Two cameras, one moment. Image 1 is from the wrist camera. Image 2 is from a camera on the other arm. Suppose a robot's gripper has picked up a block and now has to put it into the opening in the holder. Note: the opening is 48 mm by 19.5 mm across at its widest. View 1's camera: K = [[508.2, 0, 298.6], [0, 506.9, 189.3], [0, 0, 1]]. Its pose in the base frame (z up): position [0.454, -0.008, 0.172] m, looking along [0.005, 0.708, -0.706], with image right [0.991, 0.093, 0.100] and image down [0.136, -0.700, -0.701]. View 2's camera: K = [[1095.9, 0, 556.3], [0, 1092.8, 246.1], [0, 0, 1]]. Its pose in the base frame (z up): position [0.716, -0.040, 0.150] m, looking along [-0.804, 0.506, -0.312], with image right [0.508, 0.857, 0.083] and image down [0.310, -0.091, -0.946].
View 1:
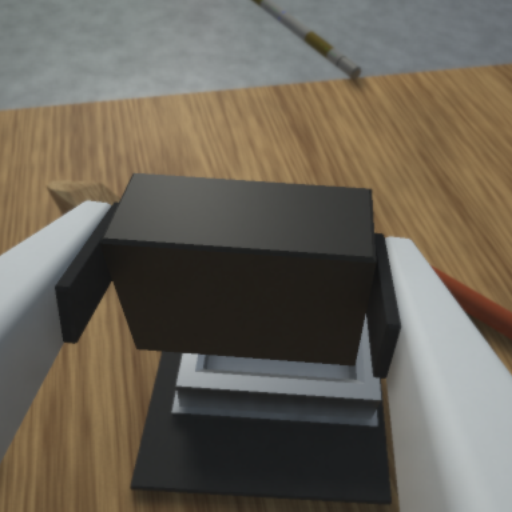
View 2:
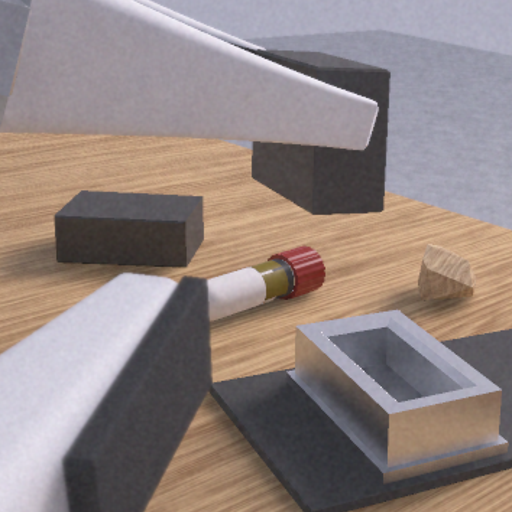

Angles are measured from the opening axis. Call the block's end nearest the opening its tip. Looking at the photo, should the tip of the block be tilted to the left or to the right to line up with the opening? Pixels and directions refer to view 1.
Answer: To the left.
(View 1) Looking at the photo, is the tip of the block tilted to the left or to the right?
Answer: To the right.
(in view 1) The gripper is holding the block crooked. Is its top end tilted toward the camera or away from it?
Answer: away
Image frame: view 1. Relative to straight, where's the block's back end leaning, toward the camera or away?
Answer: It's leaning away from the camera.
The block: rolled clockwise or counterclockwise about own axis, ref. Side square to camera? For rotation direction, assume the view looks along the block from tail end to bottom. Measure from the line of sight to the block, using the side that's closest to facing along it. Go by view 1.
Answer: Clockwise
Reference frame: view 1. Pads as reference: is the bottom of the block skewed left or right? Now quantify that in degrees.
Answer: Right, 4°
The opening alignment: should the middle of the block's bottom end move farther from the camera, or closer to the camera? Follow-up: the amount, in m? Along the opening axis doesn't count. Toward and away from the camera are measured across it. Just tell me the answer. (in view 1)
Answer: Farther, 0.0205 m
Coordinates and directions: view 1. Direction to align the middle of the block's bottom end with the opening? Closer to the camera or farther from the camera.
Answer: Farther
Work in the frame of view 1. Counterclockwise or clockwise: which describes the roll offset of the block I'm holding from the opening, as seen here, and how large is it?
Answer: Clockwise, 2°.
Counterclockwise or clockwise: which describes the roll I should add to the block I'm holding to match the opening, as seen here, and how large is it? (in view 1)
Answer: Counterclockwise, 2°.
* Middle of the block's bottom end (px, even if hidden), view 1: [251, 322]
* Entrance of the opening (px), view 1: [282, 342]
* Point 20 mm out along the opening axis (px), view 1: [287, 309]
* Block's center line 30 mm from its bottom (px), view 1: [245, 232]
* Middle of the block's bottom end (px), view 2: [314, 195]
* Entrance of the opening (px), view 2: [393, 356]
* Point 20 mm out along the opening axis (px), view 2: [396, 289]
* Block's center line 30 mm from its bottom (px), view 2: [318, 80]
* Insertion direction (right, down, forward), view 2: [-0.08, 0.95, 0.31]
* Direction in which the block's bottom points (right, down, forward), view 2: [-0.08, 0.97, 0.23]
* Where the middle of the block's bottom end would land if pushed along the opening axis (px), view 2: [311, 355]
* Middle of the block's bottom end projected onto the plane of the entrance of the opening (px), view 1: [245, 403]
